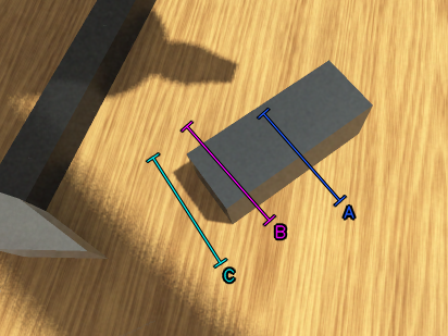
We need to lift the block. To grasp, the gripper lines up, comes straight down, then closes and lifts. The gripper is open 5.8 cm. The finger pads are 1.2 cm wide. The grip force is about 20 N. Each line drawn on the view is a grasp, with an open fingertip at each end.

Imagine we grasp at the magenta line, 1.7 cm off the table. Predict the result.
It's held firmly, and lifts cleanly.
